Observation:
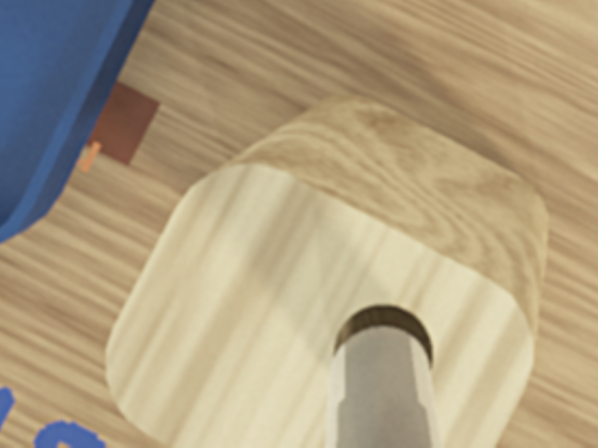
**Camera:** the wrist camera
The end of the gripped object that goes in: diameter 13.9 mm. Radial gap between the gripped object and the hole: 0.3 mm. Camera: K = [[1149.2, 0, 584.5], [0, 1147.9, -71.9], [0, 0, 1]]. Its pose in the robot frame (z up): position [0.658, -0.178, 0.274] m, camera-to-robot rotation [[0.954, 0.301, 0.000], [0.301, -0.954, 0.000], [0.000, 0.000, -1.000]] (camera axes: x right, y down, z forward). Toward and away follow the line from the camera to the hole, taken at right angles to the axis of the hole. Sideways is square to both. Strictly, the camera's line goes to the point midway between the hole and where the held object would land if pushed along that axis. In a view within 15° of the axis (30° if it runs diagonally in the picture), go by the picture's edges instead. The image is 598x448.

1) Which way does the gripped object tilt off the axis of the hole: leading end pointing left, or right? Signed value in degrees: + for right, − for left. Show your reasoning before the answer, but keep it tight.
Leading end at (379, 373)
20 mm back along its center line: (383, 436)
If it were straight, that would be at (350, 436)
The difference has a component of 29.7 px right
At about 8.06 px/mm, that's 29.7 / 8.06 = 3.7 mm
Its back end leans asin(3.7 / 20) = 11° that way, so its leading end points left
So: -11
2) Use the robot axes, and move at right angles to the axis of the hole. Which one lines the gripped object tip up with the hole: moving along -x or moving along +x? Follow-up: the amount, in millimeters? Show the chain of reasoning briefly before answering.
Move right ≈ -0.7 mm, along [0.99, -0.13, 0.00]
Move farther from the camera ≈ -1.2 mm, along [-0.13, -0.99, 0.00]
x: -0.7 × 0.99 + -1.2 × -0.13 = -0.5 mm
So: -x, 0.5 mm
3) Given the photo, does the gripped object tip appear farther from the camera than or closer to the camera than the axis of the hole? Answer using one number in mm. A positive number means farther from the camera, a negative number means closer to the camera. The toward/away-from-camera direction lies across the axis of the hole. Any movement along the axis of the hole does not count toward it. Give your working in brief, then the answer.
Leading end at (379, 373), hole at (383, 353)
Gap along the axis ≈ 3.9 mm
Pushed straight in, it lands at (384, 363)
Its miss has a component of 8.4 px farther from the camera
Scale that way ≈ 6.91 px/mm
Offset = 8.4 / 6.91 = 1.2 mm
So: 1.2
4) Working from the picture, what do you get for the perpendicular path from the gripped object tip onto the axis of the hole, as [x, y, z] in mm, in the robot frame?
[-0.5, 1.3, 0.0]
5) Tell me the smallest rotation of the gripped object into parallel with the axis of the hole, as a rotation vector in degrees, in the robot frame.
[3, -11, 0]
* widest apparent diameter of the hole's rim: 100 px
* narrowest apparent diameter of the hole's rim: 100 px
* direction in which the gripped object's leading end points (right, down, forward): [-0.20, -0.01, 0.98]
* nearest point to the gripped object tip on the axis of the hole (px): (378, 364)
